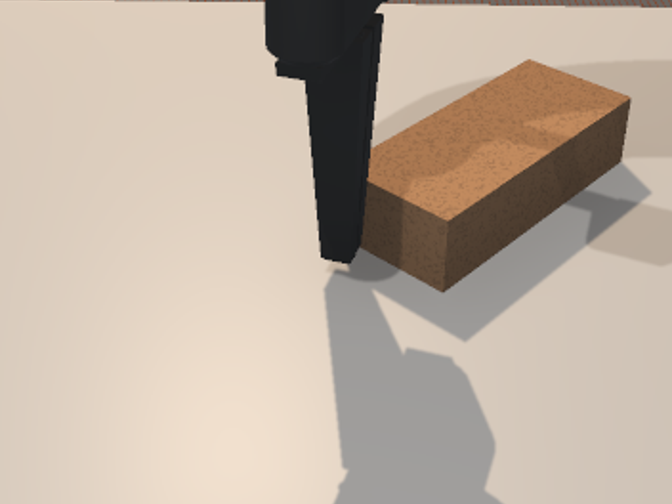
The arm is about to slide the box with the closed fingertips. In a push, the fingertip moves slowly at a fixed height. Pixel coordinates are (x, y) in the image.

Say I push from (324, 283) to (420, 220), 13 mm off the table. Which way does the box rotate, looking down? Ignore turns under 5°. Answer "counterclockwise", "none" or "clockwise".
none
